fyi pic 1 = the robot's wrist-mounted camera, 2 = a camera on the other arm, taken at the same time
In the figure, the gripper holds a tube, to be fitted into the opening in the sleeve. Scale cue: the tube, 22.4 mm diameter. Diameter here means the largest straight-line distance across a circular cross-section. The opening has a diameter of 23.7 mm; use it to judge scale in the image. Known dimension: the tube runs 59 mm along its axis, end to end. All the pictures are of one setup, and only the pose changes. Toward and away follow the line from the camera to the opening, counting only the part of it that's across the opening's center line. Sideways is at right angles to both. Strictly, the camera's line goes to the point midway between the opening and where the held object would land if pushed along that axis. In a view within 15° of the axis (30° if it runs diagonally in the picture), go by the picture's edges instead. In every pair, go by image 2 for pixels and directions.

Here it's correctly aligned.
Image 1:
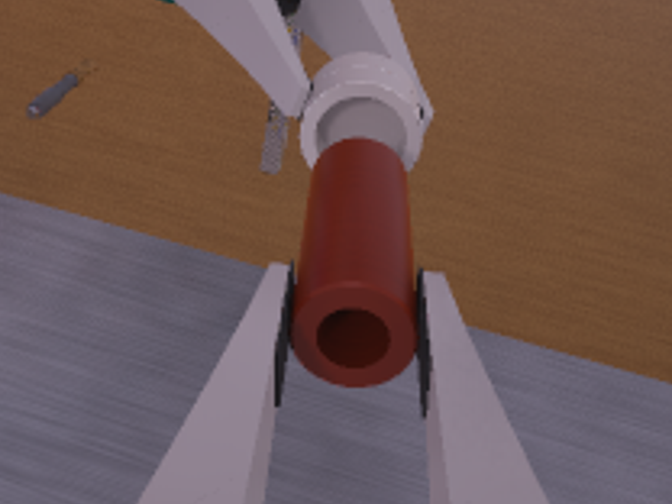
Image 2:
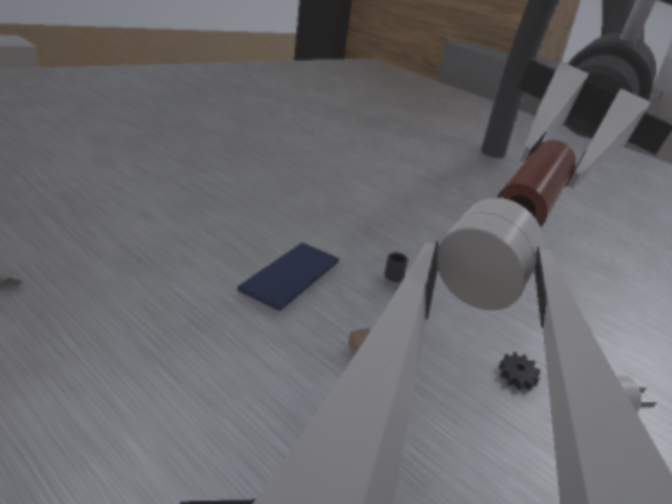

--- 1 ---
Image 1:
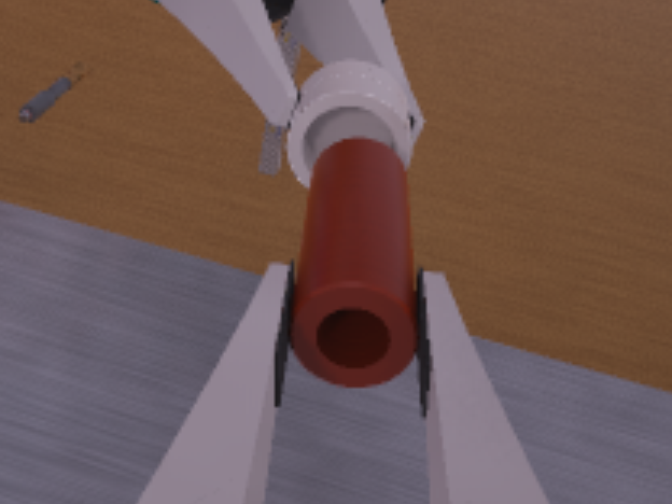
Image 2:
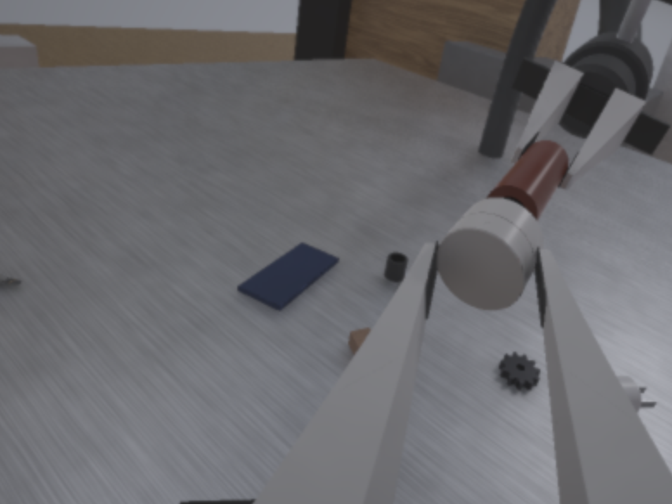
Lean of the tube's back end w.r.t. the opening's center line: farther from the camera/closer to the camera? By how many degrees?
0 degrees

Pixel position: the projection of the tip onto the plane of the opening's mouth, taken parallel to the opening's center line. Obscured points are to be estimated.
[495, 231]

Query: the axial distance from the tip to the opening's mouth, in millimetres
18 mm

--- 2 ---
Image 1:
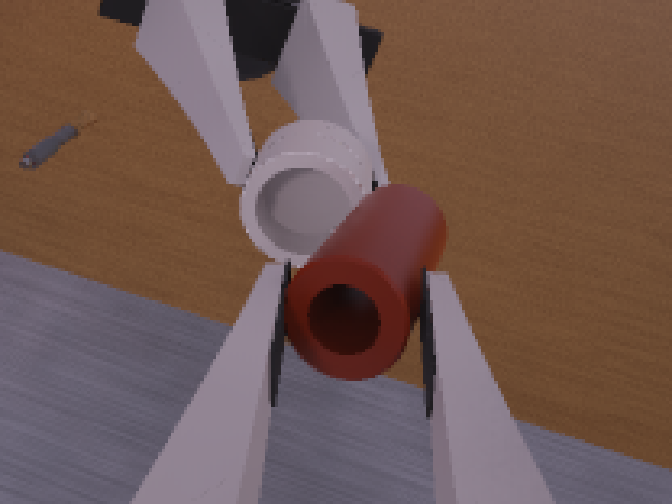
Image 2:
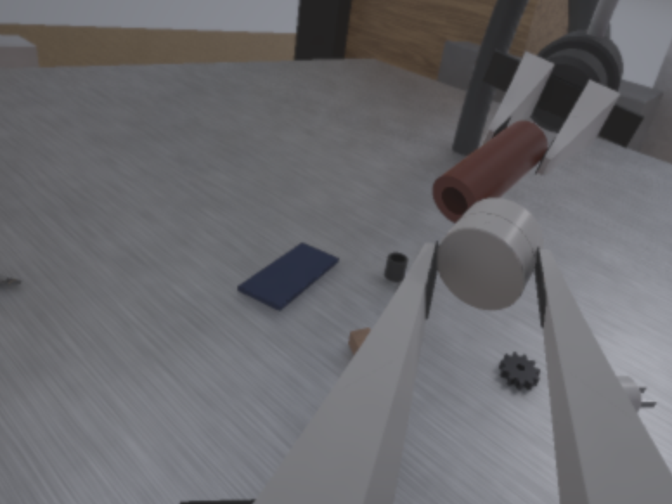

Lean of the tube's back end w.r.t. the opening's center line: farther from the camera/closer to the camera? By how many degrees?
closer, 13 degrees

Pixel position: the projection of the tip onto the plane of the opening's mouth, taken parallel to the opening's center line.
[448, 206]

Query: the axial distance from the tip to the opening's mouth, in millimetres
5 mm

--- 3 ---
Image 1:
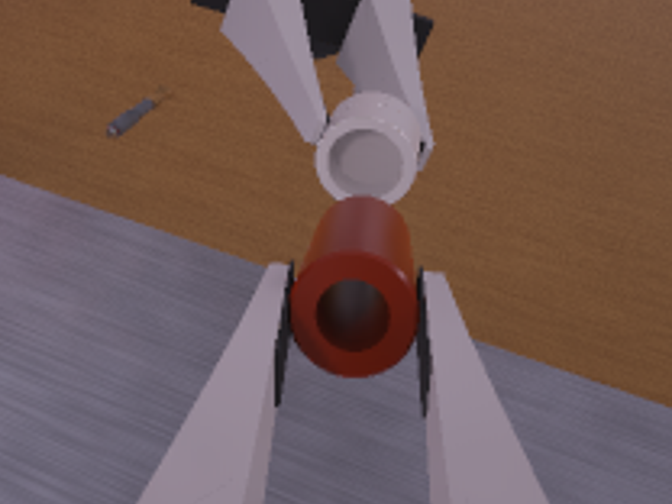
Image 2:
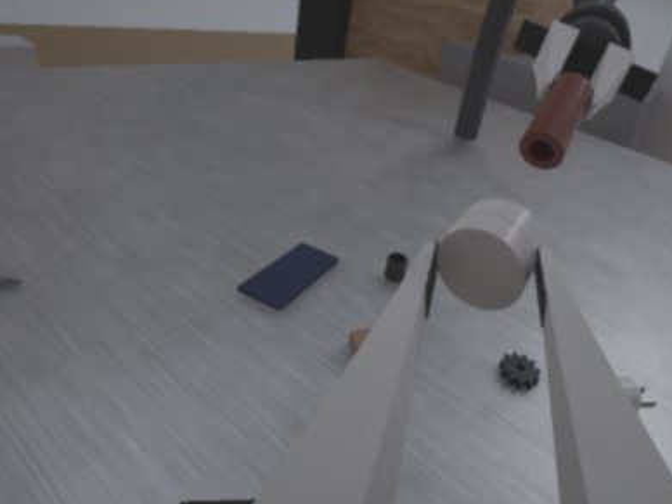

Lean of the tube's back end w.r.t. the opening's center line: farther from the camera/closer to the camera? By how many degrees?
closer, 16 degrees

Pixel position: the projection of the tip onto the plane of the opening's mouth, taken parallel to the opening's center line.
[494, 209]

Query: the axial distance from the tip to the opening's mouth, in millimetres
65 mm

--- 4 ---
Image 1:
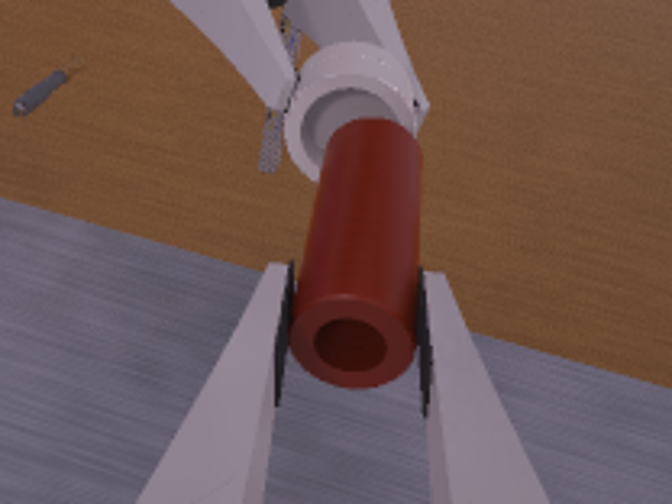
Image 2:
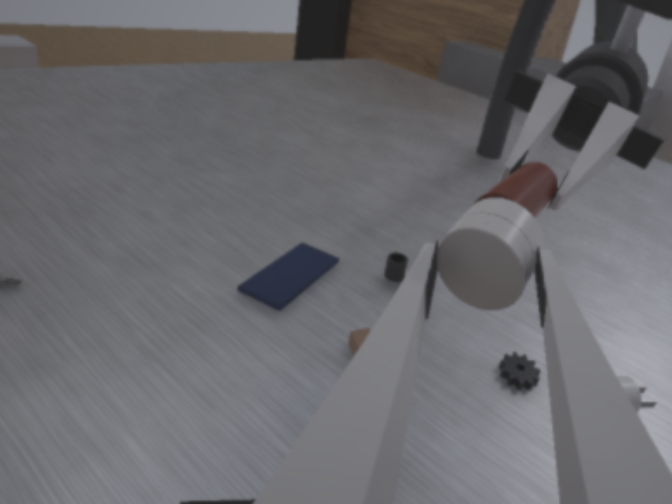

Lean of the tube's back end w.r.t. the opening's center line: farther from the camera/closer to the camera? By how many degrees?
farther, 7 degrees

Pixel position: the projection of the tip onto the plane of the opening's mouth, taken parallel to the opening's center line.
[487, 232]

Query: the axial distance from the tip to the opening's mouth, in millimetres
10 mm

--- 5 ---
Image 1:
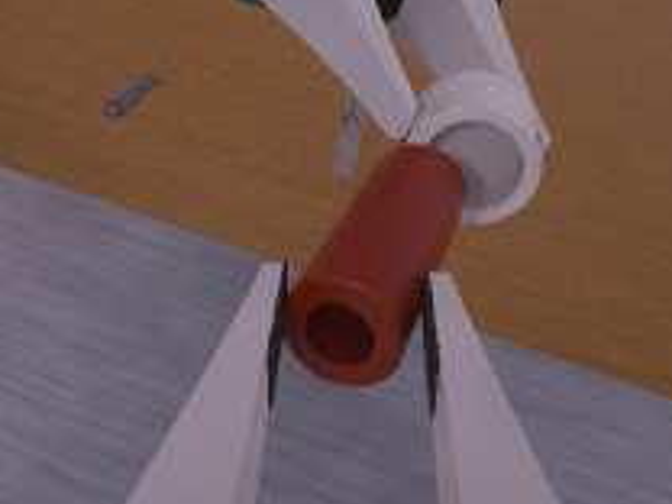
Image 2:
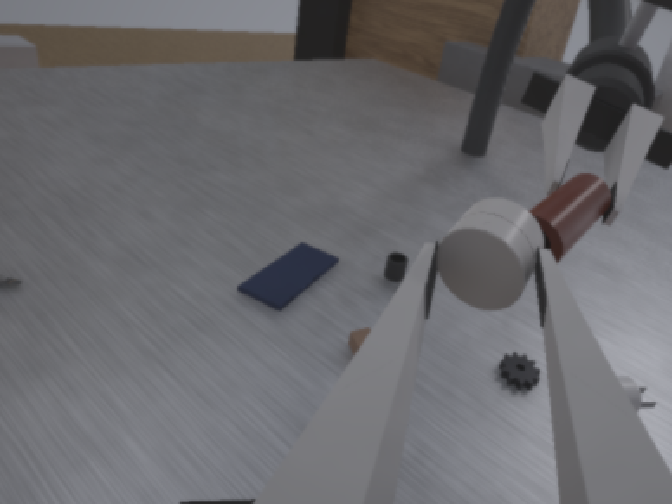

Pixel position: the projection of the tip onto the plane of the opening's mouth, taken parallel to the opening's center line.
[528, 256]

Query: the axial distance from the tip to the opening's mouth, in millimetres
10 mm
